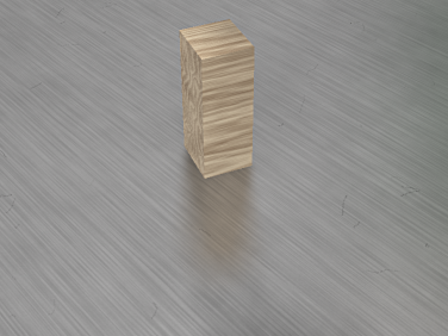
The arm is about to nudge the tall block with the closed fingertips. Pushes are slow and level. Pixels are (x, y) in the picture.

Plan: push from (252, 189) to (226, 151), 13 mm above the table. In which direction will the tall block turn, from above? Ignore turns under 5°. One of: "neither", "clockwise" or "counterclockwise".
neither
